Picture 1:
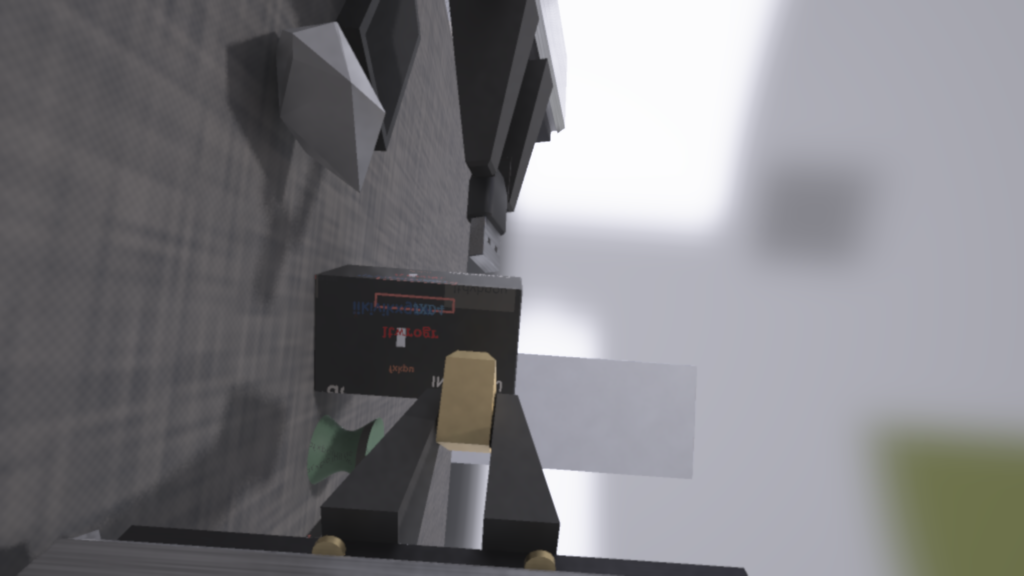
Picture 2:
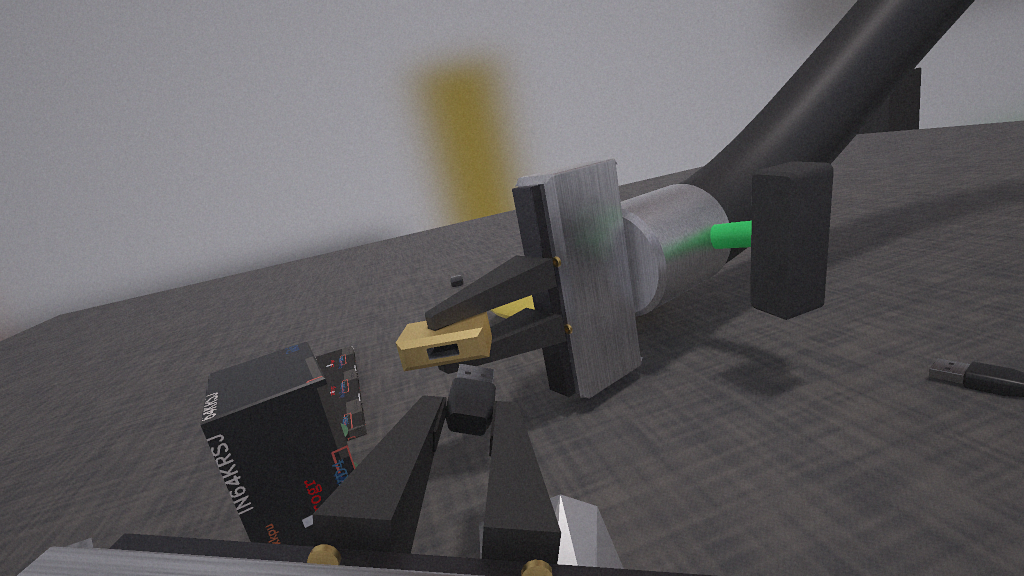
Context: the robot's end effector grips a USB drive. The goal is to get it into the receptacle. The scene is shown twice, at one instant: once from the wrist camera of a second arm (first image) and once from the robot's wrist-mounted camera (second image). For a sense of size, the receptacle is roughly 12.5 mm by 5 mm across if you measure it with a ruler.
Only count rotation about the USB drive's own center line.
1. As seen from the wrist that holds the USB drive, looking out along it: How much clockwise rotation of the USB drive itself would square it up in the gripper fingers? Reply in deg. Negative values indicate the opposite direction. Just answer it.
-5.9
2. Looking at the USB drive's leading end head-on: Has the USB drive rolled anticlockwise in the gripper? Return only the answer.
yes
